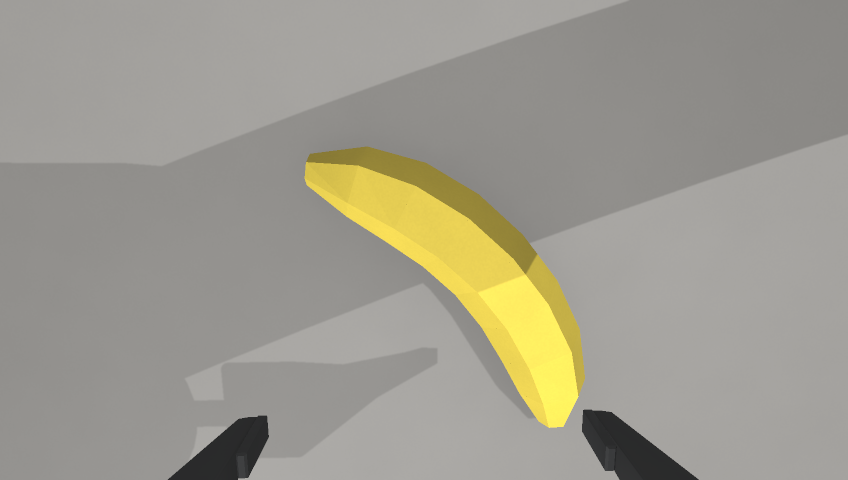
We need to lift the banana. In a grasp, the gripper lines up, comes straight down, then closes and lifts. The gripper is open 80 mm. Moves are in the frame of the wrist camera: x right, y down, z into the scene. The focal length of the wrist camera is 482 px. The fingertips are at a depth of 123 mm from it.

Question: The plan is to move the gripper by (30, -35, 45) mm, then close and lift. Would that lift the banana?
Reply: No

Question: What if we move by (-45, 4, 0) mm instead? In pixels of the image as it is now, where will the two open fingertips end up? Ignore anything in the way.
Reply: (92, 441) and (407, 435)

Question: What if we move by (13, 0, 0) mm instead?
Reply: (321, 425) and (633, 419)
